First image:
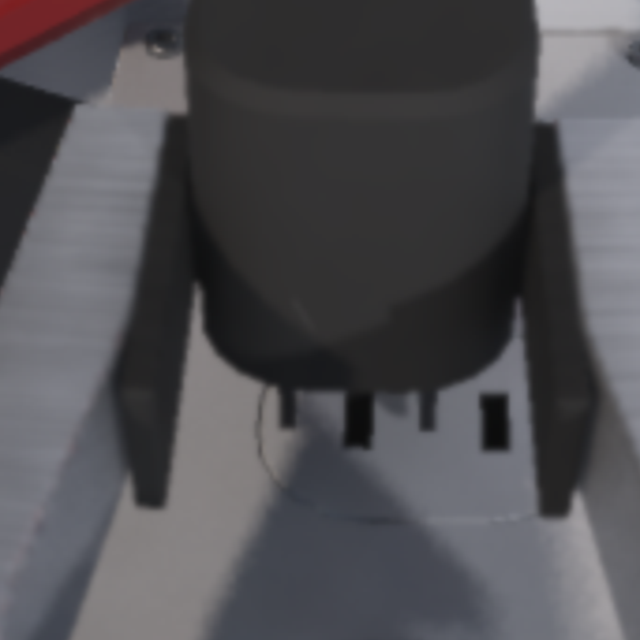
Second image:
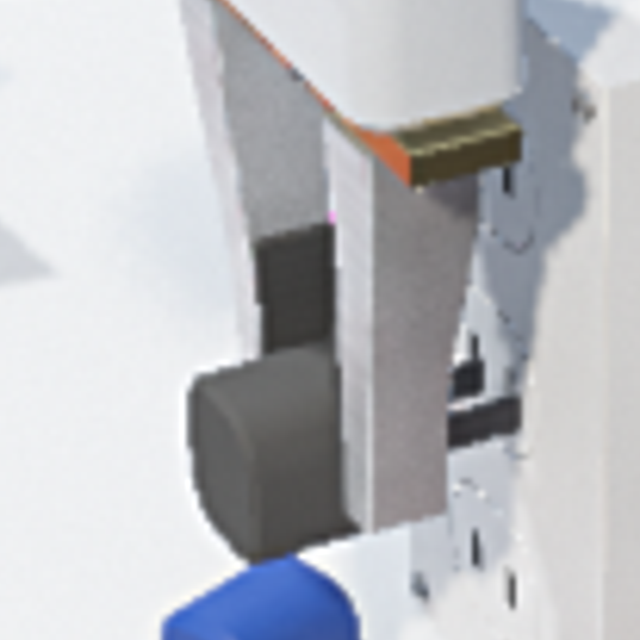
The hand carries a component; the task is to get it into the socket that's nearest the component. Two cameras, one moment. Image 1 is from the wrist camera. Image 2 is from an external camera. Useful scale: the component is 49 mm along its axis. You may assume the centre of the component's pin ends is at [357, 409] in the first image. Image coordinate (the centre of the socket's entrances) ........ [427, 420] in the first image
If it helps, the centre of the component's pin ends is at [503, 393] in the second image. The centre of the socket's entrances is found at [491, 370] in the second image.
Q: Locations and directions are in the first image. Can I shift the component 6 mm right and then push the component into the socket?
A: Yes. It's already straight, so go ahead.
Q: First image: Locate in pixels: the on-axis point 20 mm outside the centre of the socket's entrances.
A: [436, 275]
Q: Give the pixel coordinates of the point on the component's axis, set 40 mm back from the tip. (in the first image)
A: [361, 83]
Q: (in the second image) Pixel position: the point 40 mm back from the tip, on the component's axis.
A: [271, 457]
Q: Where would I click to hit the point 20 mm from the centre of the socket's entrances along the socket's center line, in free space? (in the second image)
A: [377, 401]
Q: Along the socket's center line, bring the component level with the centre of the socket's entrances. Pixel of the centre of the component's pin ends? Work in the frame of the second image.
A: [509, 391]
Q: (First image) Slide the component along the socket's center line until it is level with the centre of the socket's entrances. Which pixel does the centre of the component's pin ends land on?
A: [357, 417]
